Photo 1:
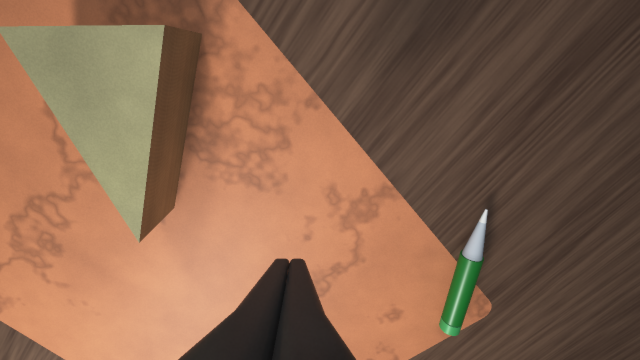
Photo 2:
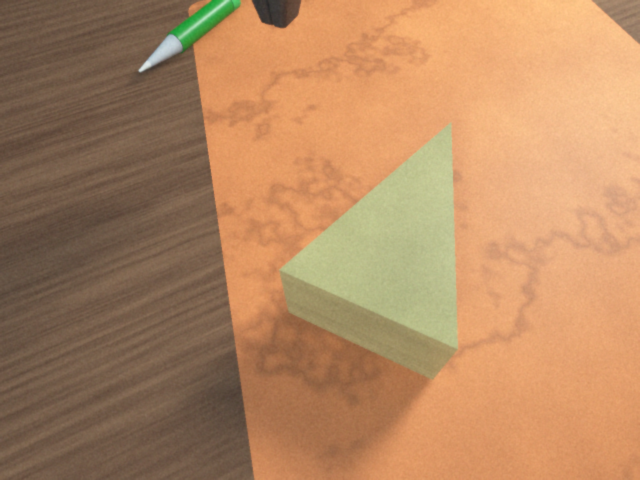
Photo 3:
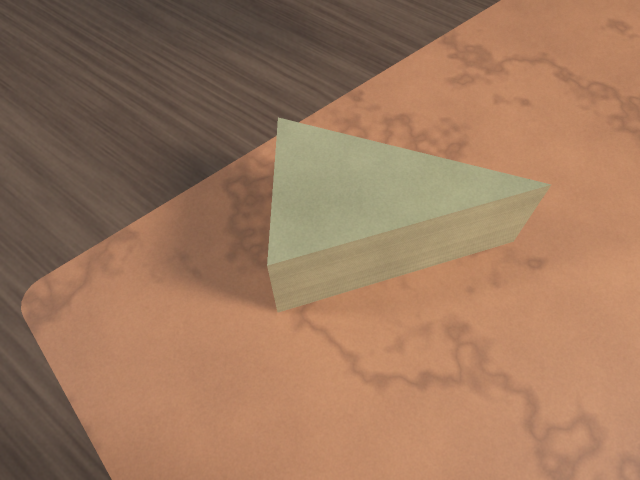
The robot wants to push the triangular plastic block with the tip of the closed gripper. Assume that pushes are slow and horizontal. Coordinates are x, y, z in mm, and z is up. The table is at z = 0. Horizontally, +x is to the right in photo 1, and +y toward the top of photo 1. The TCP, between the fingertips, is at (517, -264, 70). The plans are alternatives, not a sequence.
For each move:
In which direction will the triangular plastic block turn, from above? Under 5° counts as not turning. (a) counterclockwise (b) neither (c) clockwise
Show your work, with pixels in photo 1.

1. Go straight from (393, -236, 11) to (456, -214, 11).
Center of mass: (130, 105)
Path: (70, 156) to (180, 116)
Looking along the push, its line passes 12 mm right of the center of mass.
Pushing on the right turns it counterclockwise.
Answer: a

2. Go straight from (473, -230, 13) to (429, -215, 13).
Center of mass: (130, 105)
Path: (215, 146) to (124, 119)
Looking along the push, its line passes 10 mm left of the center of mass.
Pushing on the left turns it clockwise.
Answer: c

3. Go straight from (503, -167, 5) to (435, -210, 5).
Center of mass: (130, 105)
Path: (266, 14) to (143, 107)
Looking along the push, its line passes 1 mm left of the center of mass.
The fingertip meets that side 50° from head-on, so it slides along it, and the force ends up right of the center of mass.
That turns it counterclockwise.
Answer: a

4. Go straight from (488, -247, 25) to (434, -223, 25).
Center of mass: (130, 105)
Path: (240, 185) to (123, 139)
Looking along the push, its line passes 16 mm left of the center of mass.
Pushing on the left turns it clockwise.
Answer: c

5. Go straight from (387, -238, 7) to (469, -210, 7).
Center of mass: (130, 105)
Path: (66, 159) to (207, 107)
Looking along the push, its line passes 13 mm right of the center of mass.
Pushing on the right turns it counterclockwise.
Answer: a

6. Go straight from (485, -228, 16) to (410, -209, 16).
Center of mass: (130, 105)
Path: (236, 145) to (80, 108)
Looking along the push, its line passes 9 mm left of the center of mass.
Pushing on the left turns it clockwise.
Answer: c
